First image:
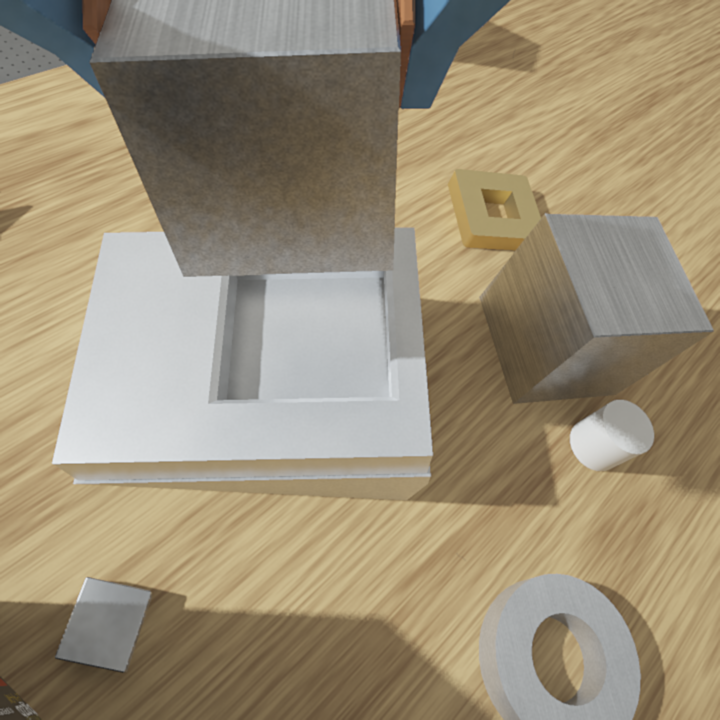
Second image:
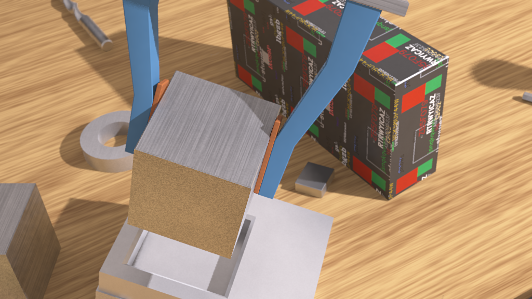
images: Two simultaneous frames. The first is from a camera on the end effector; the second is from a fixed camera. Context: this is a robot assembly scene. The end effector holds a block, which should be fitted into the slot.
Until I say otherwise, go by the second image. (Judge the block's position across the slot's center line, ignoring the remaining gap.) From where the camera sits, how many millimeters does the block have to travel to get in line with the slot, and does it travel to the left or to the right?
1.7 mm, to the right

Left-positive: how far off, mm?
1.7 mm

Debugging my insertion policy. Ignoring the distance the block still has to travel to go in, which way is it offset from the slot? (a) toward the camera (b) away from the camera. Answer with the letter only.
a

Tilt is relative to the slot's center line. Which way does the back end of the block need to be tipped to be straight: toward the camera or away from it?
The back end needs to be tipped away from the camera.

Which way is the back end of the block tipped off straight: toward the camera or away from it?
The back end is tipped toward the camera.

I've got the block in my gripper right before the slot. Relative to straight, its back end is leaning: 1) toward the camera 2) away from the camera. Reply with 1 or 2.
1
